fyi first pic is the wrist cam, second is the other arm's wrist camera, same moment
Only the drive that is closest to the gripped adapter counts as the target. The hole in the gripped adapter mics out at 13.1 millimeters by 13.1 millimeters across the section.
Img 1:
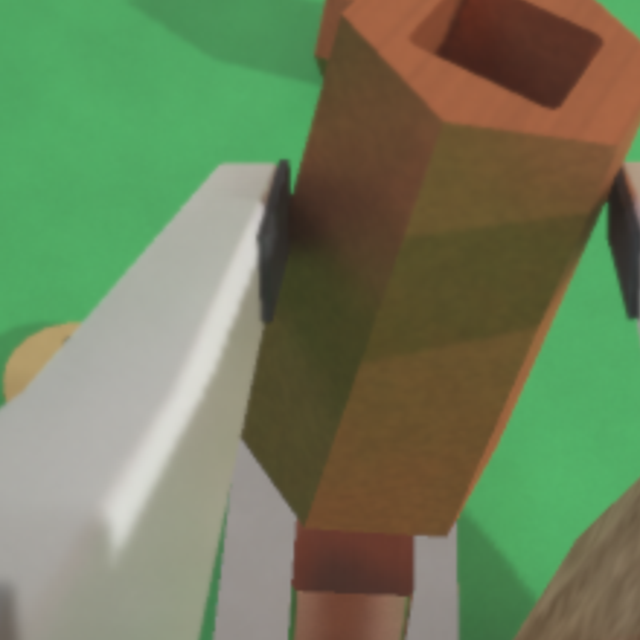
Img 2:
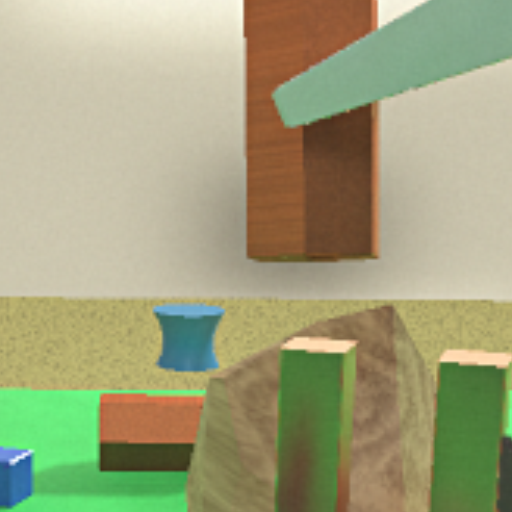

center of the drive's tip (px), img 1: (355, 539)
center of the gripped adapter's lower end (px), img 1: (365, 435)
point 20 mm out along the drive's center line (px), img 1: (367, 428)
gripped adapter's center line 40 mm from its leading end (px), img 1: (477, 128)
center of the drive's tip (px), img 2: (319, 344)
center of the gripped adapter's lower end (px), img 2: (314, 258)
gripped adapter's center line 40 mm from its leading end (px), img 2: (312, 47)
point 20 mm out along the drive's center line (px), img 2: (323, 241)
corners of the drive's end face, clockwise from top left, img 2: (279, 348), (295, 336), (357, 341), (344, 353)
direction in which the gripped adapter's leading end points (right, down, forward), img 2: [0.02, 1.00, 0.06]
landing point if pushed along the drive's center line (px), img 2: (310, 344)
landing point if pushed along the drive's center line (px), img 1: (355, 526)
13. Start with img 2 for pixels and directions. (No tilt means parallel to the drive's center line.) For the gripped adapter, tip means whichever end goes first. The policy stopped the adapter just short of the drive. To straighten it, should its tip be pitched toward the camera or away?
Its tip should be pitched away from the camera.
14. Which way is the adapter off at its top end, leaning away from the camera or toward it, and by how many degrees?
Away from the camera, 10.5°
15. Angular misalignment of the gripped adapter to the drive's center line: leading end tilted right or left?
right
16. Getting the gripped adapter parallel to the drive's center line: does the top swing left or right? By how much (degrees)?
right, 3.0°
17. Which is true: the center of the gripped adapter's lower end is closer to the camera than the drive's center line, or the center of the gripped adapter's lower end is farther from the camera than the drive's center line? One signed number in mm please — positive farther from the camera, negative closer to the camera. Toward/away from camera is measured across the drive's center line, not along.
+0.4
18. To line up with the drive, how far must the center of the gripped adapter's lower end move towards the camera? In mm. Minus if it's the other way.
+0.4
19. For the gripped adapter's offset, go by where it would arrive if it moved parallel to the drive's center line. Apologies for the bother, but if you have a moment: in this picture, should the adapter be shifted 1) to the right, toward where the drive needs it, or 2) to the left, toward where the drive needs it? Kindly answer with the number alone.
1
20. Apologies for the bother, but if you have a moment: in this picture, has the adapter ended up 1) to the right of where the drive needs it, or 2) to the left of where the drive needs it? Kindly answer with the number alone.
2
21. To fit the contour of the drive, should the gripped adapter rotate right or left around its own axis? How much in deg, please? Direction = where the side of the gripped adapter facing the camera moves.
right, 24.5°
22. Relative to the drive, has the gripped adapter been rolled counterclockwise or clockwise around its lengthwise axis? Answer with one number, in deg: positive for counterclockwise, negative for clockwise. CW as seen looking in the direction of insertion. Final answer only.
-24.5
